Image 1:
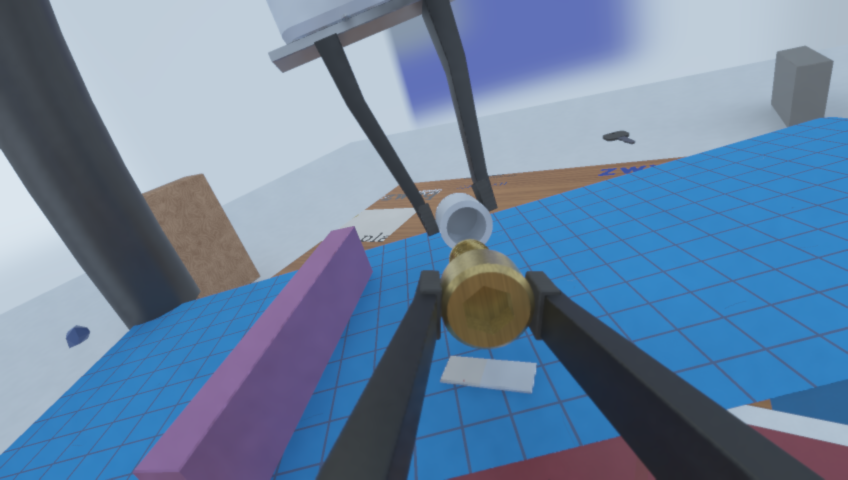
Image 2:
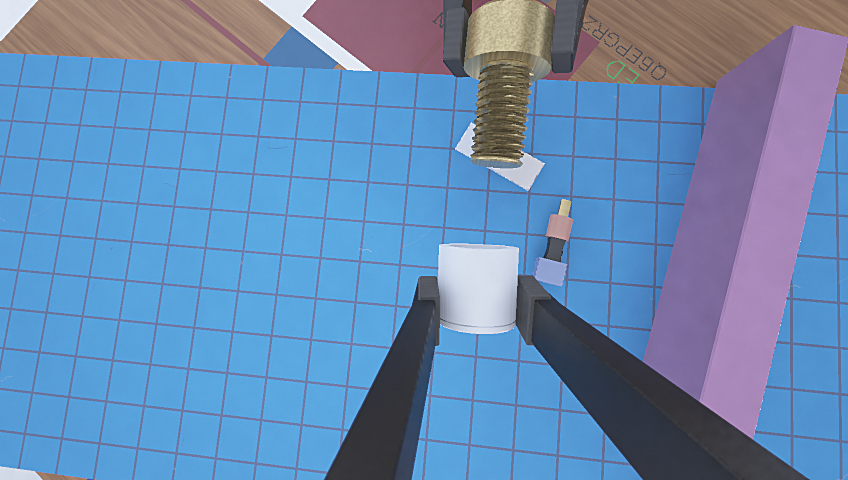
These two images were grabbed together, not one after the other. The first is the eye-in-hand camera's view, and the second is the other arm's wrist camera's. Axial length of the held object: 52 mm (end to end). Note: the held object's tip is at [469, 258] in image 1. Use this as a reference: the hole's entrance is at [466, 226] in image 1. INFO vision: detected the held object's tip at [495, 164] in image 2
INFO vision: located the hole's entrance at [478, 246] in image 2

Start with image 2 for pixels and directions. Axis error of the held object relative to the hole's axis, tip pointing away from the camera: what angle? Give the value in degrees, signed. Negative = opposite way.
1

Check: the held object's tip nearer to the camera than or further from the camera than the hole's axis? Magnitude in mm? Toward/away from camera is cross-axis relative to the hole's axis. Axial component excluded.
7 mm further

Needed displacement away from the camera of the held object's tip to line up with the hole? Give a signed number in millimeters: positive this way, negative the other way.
-7

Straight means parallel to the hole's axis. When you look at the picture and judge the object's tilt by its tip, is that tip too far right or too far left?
The tip is too far left.

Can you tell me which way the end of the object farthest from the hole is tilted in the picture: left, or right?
Right
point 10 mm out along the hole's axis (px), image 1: [470, 231]
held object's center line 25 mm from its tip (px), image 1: [477, 279]
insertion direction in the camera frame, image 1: [-0.07, -0.27, 0.96]
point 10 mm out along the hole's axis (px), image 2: [479, 218]
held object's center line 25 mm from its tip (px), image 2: [503, 95]
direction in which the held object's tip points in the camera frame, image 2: [-0.09, 0.99, 0.07]
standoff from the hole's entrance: 30 mm
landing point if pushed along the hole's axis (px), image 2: [492, 245]
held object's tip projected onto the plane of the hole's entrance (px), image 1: [459, 241]

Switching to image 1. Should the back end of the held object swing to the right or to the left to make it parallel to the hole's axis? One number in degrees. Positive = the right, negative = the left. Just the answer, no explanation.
4

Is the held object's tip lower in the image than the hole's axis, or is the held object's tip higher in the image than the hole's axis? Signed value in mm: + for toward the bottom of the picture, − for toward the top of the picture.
8

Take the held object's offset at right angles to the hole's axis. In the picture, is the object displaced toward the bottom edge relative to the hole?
Yes
